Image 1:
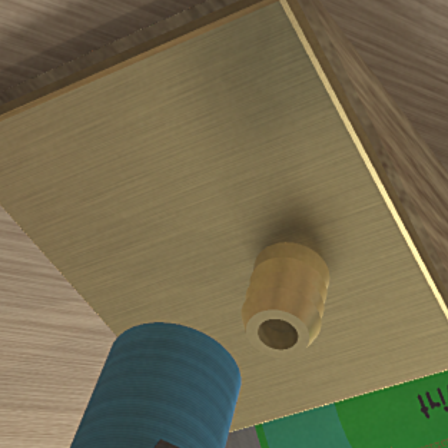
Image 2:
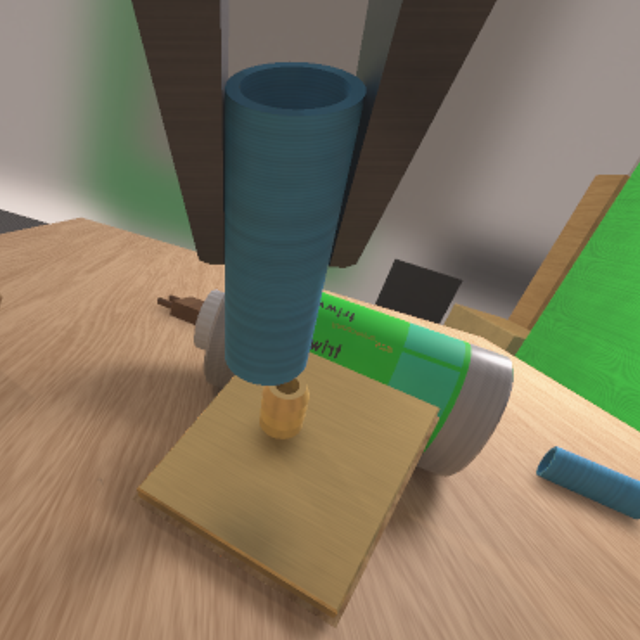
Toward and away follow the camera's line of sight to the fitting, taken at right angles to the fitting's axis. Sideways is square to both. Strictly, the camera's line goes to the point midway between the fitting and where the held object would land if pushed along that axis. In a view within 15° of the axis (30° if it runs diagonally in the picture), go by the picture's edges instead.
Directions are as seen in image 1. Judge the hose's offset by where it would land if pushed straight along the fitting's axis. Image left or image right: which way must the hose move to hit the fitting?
Image right

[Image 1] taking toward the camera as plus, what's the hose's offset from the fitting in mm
+14 mm

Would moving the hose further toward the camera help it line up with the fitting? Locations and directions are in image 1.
No
